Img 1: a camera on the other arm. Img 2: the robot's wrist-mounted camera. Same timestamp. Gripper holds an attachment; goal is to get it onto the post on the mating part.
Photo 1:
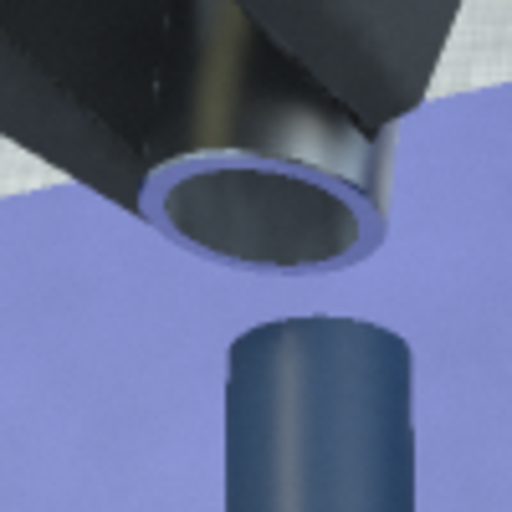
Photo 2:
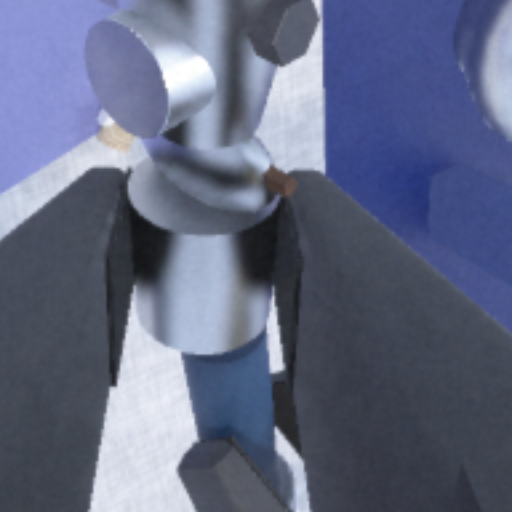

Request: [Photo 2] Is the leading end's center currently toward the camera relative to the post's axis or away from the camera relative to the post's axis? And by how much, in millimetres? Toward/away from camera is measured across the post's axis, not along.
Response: toward, 4.1 mm
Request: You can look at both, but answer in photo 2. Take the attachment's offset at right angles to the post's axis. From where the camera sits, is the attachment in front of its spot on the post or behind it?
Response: in front
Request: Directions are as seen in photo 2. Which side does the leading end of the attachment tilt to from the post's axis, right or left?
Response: left
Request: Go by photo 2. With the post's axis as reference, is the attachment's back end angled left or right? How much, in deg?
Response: right, 7°
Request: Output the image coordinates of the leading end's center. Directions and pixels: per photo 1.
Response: [262, 219]
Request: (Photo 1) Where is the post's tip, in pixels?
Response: [319, 358]
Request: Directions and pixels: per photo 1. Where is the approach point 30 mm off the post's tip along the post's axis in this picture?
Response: [319, 9]
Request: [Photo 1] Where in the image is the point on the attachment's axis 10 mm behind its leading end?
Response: [278, 100]
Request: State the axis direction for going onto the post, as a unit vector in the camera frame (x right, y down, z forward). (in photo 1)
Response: [0.00, 0.97, -0.26]
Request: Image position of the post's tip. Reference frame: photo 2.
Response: [221, 327]
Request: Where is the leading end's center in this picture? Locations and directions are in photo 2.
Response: [203, 304]
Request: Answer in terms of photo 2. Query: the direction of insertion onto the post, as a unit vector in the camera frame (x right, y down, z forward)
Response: [0.11, 0.69, 0.72]
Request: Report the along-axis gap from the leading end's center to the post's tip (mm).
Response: 10.5 mm
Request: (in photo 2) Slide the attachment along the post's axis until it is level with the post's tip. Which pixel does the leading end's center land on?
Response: [210, 350]
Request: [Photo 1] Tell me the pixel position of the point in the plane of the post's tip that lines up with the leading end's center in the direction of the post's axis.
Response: [260, 348]
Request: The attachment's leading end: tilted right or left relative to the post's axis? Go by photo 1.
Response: left
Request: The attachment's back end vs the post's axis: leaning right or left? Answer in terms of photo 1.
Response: right
